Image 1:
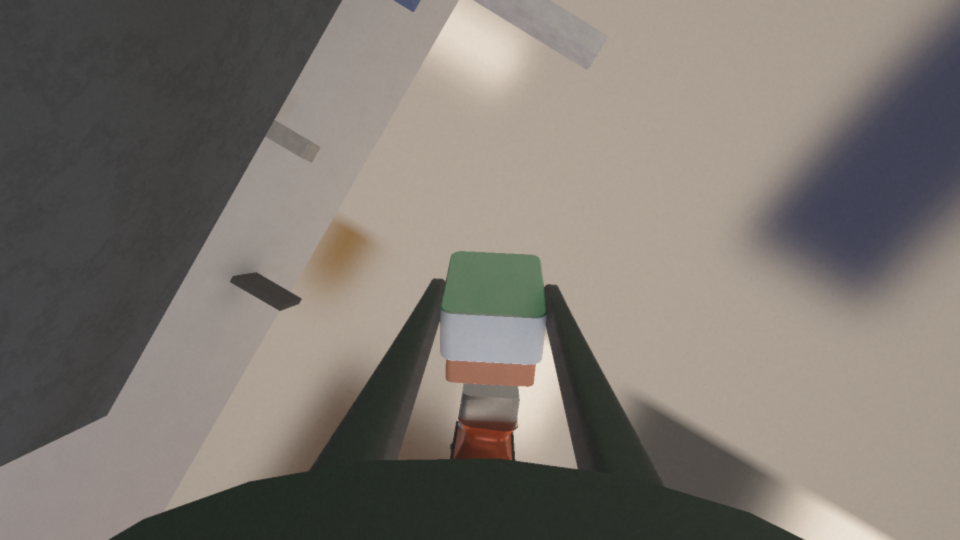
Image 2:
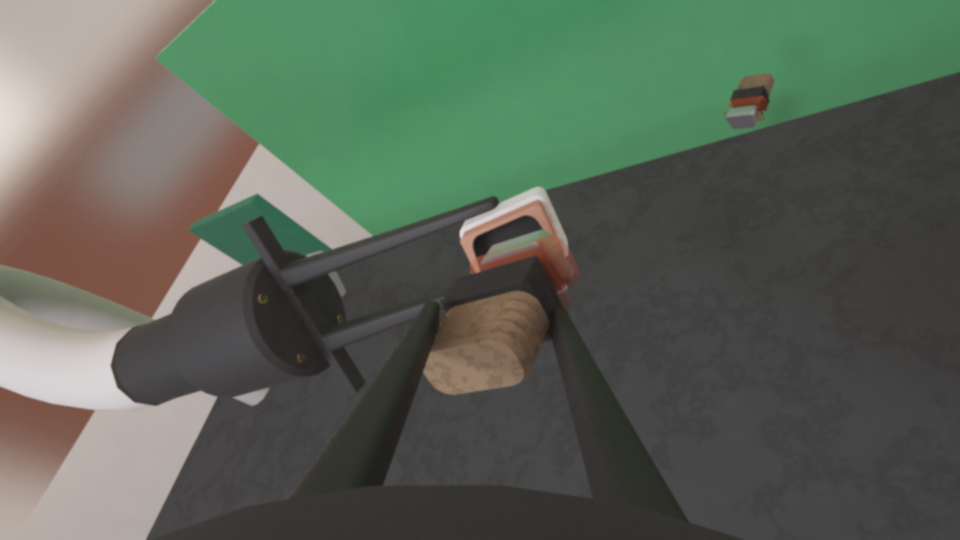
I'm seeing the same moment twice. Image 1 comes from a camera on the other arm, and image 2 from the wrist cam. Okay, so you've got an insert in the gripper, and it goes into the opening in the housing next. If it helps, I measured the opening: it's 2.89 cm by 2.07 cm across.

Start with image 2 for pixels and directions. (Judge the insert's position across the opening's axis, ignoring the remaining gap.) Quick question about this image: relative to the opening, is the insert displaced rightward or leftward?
It's displaced rightward.
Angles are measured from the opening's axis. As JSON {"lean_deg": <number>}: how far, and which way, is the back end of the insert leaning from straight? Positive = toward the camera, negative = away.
{"lean_deg": -13}
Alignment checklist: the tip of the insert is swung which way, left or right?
right
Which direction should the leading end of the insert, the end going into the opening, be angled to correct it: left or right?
left
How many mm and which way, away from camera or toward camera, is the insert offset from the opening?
4.6 mm toward the camera.
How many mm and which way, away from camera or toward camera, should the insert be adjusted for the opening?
4.6 mm away from the camera.
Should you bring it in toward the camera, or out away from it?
Out away from it
